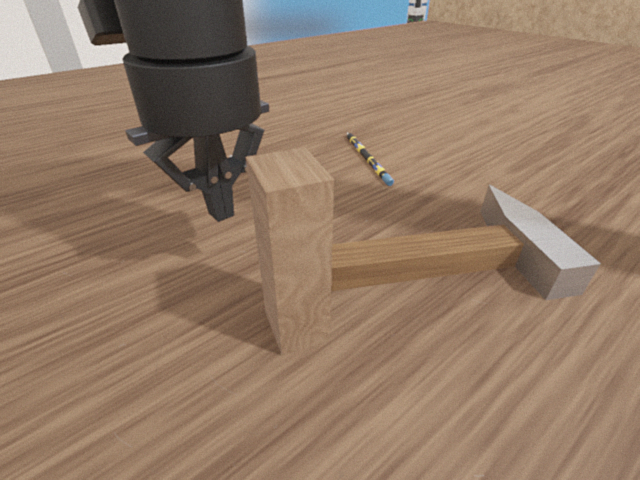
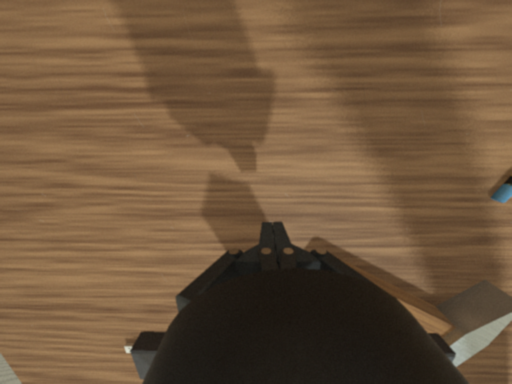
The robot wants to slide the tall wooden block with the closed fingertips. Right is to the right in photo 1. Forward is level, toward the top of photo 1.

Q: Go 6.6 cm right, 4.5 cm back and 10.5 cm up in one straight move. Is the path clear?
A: Yes
